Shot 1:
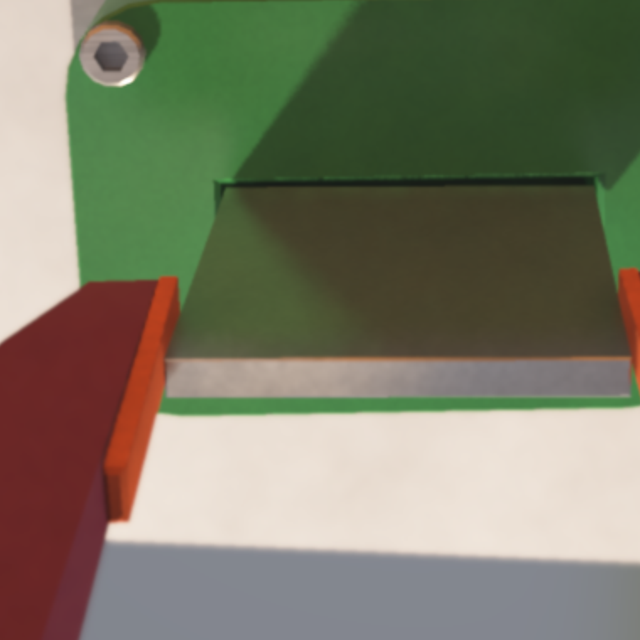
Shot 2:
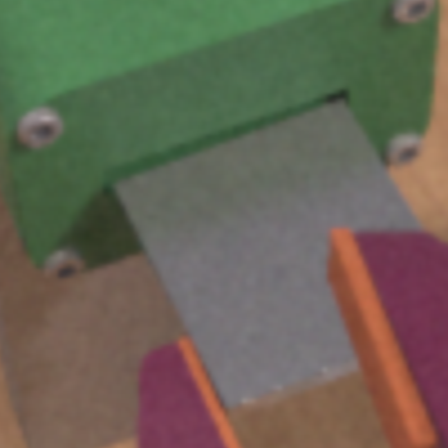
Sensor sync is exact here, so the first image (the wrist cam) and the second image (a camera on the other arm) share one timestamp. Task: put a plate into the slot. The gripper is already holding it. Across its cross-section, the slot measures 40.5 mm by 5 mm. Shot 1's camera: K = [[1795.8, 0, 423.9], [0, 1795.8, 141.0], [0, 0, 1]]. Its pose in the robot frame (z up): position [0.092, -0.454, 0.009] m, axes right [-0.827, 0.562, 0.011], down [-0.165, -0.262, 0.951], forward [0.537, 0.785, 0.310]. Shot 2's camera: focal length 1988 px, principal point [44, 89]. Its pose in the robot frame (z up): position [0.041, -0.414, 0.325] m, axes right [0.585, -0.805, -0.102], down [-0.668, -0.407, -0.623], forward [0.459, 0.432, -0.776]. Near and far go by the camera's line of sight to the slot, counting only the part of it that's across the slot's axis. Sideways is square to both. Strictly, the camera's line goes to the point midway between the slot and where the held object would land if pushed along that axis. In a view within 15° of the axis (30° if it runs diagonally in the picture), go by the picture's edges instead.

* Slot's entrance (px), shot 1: [410, 203]
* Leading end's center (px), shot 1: [410, 201]
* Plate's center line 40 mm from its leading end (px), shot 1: [398, 361]
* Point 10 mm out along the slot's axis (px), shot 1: [411, 237]
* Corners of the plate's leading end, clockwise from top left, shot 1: [226, 186], [593, 185], [593, 216], [227, 218]
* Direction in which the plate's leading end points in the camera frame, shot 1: [0.02, -0.31, 0.95]
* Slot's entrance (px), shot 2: [226, 141]
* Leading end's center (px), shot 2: [228, 147]
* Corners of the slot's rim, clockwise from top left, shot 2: [104, 172], [346, 91], [345, 110], [107, 191]
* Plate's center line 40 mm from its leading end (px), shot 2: [342, 347]
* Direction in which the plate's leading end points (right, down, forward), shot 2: [-0.35, -0.71, 0.61]
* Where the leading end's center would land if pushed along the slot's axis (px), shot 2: [226, 143]
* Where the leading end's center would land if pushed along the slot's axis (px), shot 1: [409, 199]
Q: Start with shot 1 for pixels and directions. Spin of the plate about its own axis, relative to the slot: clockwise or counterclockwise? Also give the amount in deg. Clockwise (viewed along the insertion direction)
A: 0.0 deg
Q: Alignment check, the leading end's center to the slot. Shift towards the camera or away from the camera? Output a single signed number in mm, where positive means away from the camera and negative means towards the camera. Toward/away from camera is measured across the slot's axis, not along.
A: 0.5
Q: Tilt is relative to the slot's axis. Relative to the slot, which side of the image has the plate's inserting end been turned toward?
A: Right
